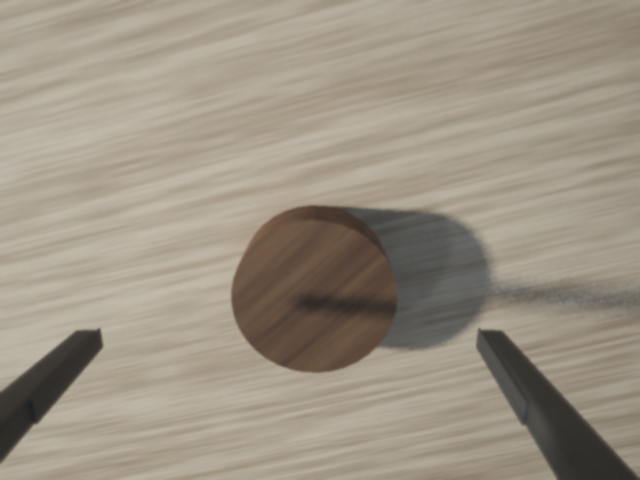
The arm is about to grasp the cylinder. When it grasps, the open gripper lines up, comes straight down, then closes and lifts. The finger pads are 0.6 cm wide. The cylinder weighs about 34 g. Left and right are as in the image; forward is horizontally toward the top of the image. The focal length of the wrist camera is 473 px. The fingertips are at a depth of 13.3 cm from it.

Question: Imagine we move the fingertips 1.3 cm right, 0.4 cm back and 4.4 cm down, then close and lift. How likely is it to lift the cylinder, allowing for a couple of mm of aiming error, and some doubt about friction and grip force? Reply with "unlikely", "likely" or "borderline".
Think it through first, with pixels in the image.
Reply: Open fingertips: (191, 286) and (473, 286)
Their height above the table: 0.9 cm
Way in: clear.
The fingers overlap it by 1.3 cm from their tips.
Width at the pads: 5.7 cm
Once gripped, the pads press on it head-on.
Weight: about 34 g
Center of mass: (314, 288), 0.0 cm horizontally from the middle of where it's gripped
The pads can hold that.
Answer: likely

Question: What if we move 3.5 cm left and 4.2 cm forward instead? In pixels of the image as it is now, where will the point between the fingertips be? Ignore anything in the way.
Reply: (146, 188)

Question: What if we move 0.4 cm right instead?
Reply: (302, 337)

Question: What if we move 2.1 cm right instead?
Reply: (362, 337)

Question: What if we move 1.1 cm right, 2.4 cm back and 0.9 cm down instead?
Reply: (327, 391)

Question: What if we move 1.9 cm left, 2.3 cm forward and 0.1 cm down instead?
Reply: (216, 257)

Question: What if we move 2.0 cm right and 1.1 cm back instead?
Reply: (358, 371)

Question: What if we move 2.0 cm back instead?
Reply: (290, 396)

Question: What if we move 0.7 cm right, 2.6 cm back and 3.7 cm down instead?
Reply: (315, 349)
